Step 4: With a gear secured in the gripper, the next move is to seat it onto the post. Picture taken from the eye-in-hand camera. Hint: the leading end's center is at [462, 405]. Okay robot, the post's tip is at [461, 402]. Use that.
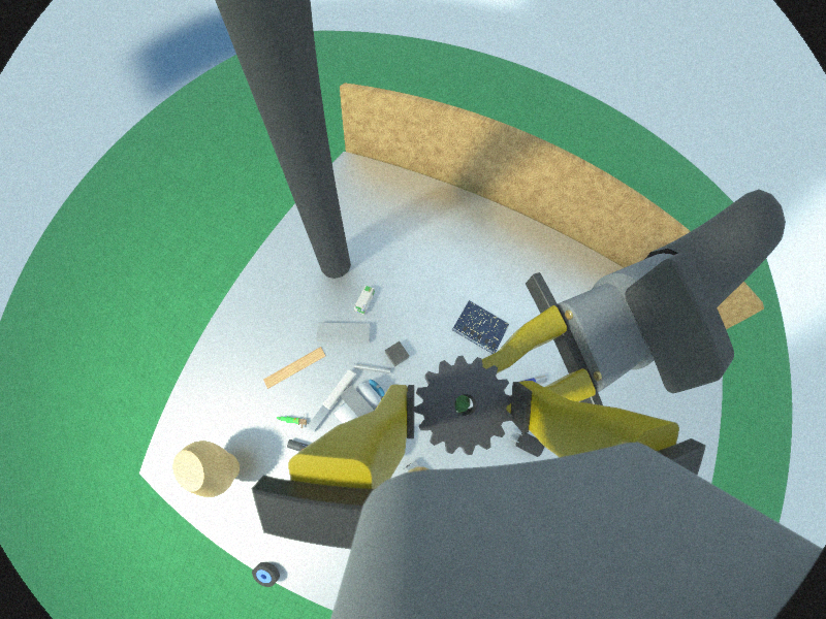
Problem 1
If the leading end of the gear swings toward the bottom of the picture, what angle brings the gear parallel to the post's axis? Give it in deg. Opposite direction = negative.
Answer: 1

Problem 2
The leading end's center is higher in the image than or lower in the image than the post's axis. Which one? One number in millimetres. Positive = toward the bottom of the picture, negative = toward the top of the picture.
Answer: 1.5

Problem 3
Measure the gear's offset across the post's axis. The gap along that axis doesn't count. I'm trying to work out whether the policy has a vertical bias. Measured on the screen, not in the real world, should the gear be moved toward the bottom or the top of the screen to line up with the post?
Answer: Top

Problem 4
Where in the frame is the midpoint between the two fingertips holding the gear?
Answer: [464, 403]

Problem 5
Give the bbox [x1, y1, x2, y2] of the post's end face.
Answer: [456, 396, 467, 407]

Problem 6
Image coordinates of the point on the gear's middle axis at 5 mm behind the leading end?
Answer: [464, 405]

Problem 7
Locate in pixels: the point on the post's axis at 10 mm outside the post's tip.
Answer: [465, 400]

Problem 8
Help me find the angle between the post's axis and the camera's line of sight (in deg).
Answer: 9°

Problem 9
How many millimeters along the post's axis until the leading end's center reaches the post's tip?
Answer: Hard to tell from nearly end-on: about 0 to 9 mm. A look from the side would settle it.

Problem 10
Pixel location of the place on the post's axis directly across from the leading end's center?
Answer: [462, 402]

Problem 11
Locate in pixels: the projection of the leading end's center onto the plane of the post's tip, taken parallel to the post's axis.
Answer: [462, 405]

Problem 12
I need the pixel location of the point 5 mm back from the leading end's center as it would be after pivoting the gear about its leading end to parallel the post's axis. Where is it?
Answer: [464, 405]
